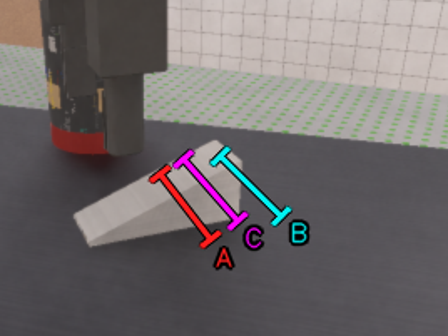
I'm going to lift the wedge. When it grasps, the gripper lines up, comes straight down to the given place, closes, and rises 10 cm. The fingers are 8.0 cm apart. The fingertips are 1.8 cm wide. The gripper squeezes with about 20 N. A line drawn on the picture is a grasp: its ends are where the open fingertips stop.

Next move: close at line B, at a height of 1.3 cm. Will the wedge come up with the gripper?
No
